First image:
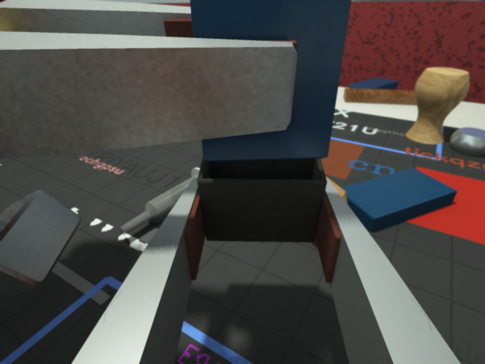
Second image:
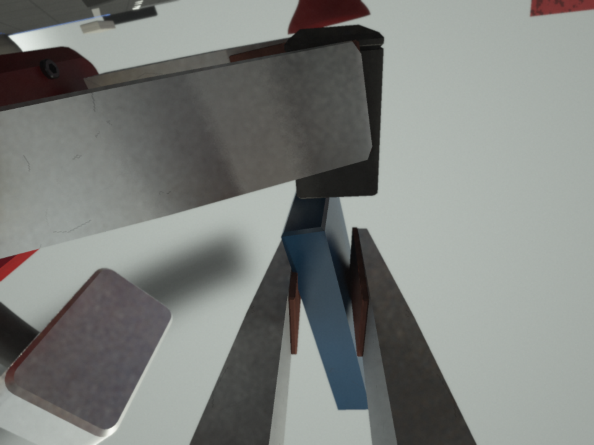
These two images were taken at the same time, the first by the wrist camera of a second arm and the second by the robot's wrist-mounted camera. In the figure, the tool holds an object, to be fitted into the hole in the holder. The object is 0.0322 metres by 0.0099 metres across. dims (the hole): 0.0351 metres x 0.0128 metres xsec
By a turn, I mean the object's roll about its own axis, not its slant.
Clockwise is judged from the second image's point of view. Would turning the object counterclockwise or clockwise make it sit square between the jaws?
counterclockwise

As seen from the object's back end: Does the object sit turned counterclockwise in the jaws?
yes

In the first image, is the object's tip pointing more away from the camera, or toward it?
away

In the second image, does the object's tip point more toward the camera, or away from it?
toward

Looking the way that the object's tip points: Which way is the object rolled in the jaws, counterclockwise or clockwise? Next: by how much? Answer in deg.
counterclockwise, 5°
